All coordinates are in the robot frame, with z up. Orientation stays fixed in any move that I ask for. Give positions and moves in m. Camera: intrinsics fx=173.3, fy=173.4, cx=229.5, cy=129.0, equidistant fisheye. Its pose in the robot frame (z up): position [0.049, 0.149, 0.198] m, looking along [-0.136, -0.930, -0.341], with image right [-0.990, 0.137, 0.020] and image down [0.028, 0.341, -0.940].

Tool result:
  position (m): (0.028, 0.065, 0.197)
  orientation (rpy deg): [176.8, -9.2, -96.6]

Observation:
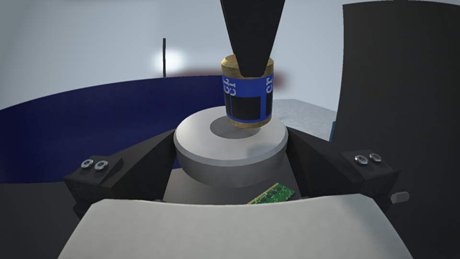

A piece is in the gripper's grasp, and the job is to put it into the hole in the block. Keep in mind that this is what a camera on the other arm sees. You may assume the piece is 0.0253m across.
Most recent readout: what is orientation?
[176.8, -9.2, -96.6]
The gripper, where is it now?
(0.028, 0.065, 0.197)
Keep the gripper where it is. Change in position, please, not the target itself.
(0.000, 0.000, 0.000)
